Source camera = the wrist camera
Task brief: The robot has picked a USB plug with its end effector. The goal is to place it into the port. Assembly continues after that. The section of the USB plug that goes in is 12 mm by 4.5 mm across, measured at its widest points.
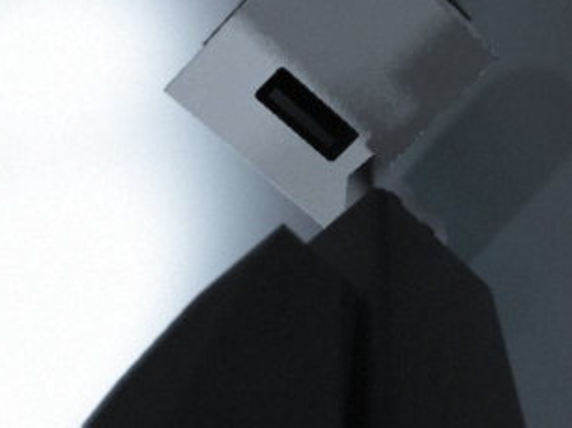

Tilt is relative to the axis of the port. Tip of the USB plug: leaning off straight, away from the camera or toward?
Toward
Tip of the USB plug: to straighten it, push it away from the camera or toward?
Away
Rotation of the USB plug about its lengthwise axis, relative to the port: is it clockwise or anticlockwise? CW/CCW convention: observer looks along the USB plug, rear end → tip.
Clockwise
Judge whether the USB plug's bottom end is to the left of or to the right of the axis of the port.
Right
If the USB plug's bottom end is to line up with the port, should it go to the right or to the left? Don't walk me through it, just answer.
Left
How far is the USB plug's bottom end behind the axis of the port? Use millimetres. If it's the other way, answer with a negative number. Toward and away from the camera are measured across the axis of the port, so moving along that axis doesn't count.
9
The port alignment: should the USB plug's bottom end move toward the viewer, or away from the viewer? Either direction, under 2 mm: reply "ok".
Toward
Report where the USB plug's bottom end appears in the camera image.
(395, 197)
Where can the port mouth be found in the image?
(307, 115)
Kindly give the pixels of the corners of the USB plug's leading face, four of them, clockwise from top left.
(345, 176), (374, 152), (444, 219), (415, 241)
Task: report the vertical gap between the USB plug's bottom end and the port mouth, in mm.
3 mm
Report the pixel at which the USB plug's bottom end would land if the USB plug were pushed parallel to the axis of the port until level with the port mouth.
(394, 186)
